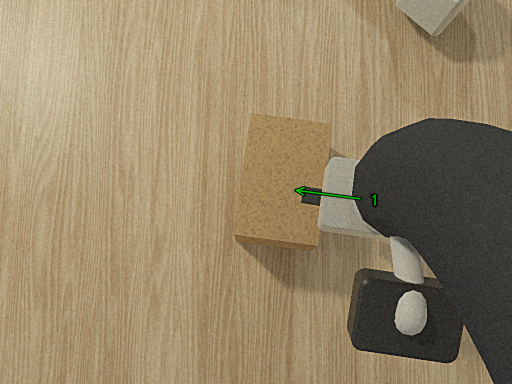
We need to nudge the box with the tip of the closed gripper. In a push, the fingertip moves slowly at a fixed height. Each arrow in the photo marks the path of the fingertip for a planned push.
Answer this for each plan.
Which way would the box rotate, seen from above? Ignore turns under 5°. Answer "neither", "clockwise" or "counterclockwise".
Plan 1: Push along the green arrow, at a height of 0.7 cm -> neither
